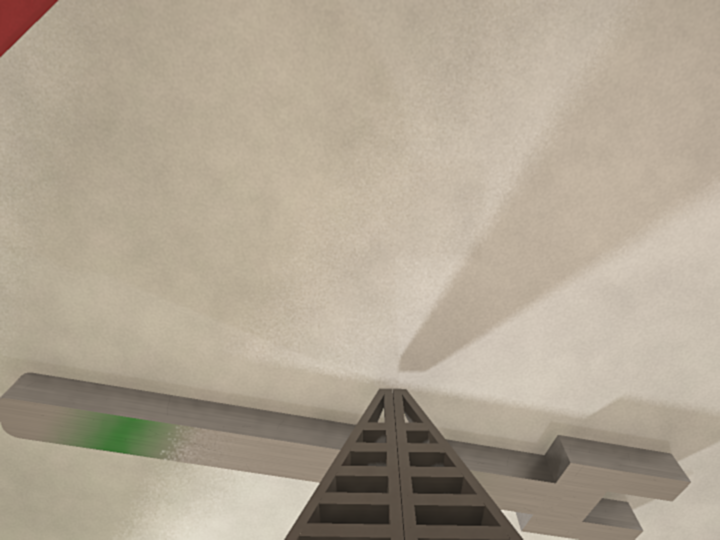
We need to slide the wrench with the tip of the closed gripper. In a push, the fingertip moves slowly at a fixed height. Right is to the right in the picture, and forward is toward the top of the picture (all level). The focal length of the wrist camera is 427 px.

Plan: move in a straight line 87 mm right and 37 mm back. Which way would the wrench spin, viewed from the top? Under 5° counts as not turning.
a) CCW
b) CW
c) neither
b

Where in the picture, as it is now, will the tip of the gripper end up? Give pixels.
(637, 475)

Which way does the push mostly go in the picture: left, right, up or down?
right

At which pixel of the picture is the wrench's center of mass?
(379, 460)

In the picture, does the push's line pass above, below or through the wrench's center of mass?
Above it
